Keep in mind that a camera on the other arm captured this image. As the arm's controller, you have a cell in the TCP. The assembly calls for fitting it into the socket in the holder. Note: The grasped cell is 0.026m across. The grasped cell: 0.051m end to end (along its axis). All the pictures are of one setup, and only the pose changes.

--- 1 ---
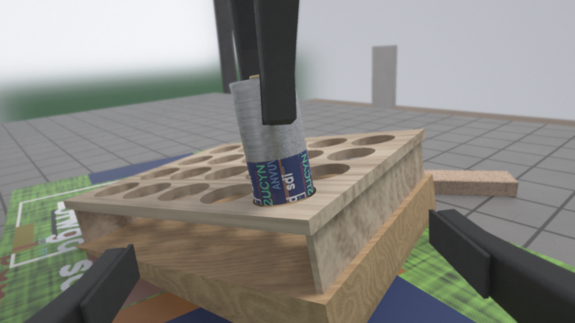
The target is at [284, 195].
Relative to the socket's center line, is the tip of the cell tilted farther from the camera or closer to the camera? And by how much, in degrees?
0 degrees
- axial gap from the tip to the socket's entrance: 0.1 mm

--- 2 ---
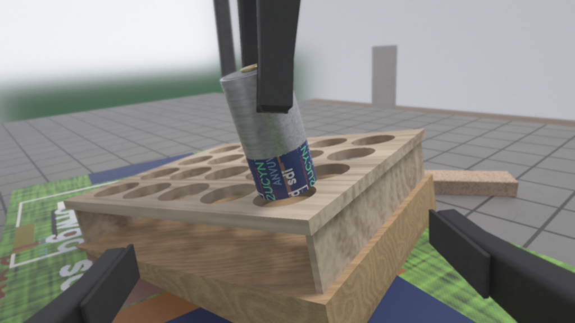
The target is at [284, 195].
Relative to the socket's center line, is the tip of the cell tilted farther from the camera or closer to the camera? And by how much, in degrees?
farther, 9 degrees
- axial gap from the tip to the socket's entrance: 4.3 mm

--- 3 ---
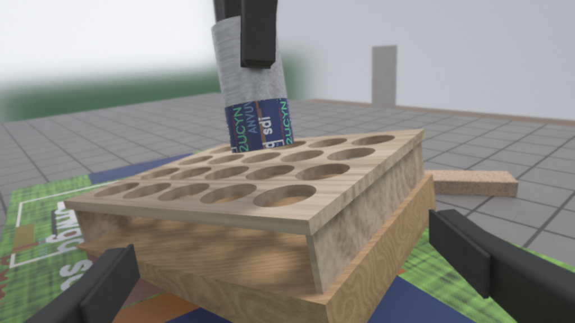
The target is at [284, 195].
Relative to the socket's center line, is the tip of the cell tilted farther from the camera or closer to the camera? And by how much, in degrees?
closer, 8 degrees
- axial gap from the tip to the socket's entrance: 22.1 mm

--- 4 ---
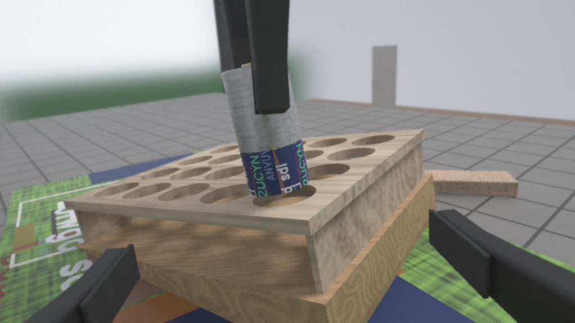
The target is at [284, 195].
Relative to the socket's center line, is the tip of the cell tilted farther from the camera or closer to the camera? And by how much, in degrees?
farther, 1 degree
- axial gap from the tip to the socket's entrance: 5.0 mm

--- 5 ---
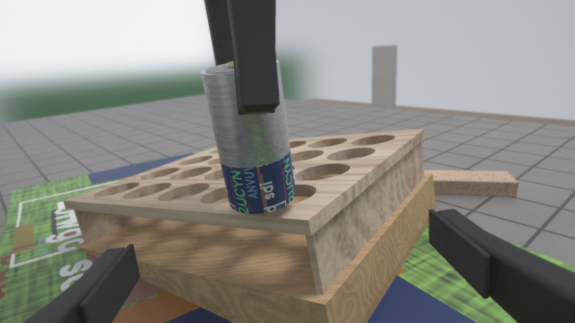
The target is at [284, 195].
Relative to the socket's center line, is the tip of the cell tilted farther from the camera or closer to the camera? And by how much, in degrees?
farther, 11 degrees
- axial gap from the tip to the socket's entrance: 5.8 mm

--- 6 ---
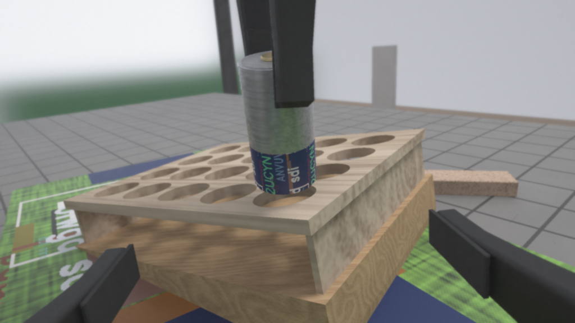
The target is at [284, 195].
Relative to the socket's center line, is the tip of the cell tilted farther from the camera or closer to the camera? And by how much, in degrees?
farther, 18 degrees
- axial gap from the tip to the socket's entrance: 8.1 mm

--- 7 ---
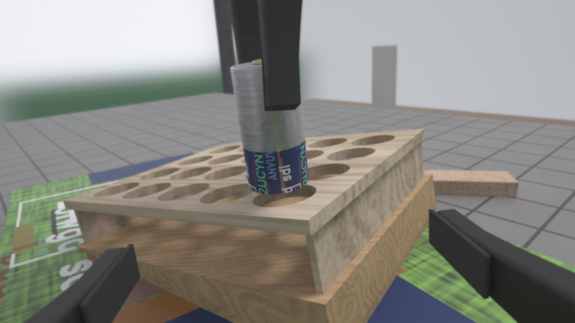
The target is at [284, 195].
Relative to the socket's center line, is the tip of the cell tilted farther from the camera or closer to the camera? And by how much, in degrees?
farther, 9 degrees
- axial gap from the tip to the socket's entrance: 5.9 mm

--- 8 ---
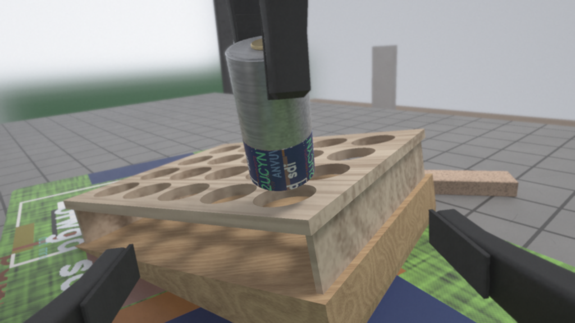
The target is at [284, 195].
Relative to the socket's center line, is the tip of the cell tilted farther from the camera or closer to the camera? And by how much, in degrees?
farther, 22 degrees
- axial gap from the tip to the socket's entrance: 12.9 mm
